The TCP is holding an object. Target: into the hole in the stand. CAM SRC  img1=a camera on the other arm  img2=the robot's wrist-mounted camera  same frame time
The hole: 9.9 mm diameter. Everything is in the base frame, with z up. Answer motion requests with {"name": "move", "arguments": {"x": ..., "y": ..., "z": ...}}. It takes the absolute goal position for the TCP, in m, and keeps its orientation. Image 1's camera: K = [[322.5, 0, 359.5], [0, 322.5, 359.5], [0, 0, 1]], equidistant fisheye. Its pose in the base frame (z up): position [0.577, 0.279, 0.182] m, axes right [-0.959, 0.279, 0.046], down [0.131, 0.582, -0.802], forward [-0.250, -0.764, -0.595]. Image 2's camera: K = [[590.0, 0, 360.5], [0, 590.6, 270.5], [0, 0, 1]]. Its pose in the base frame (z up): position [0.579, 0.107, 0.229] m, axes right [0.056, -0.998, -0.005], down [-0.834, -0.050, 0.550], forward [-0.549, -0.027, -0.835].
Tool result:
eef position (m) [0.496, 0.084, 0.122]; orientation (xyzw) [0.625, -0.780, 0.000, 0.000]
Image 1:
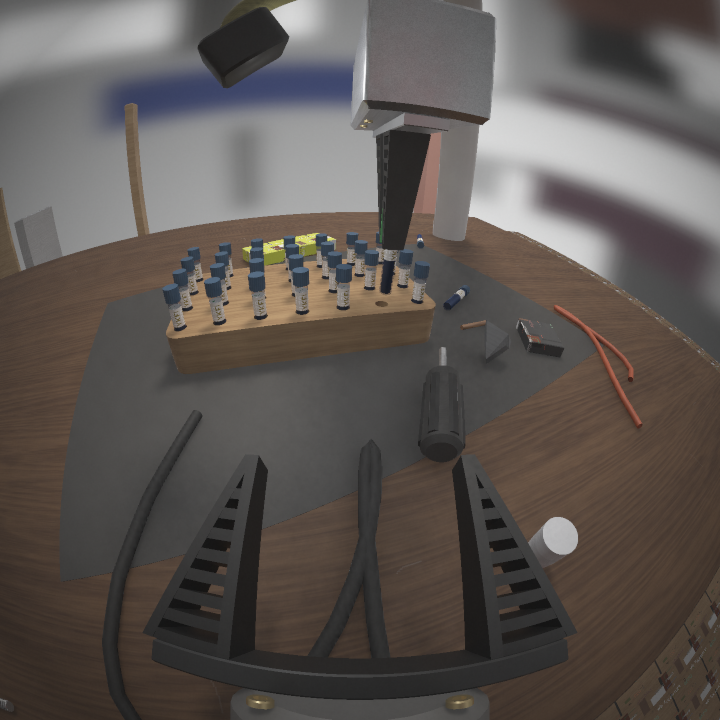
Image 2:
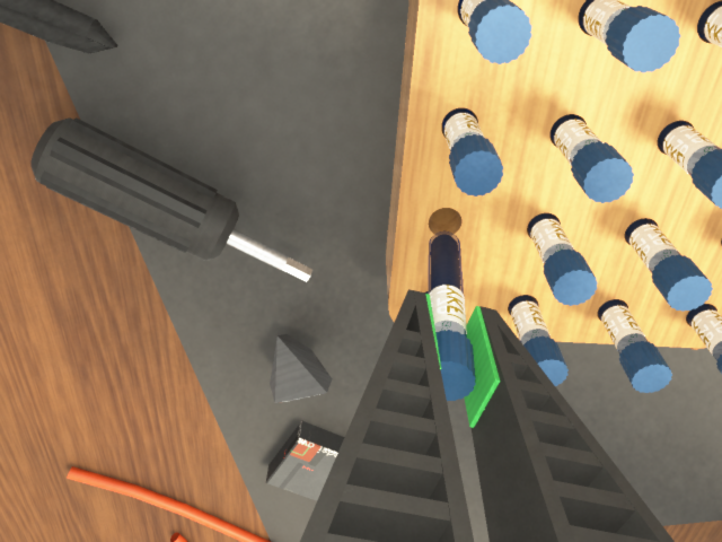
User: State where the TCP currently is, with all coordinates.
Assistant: [0.496, 0.084, 0.122]
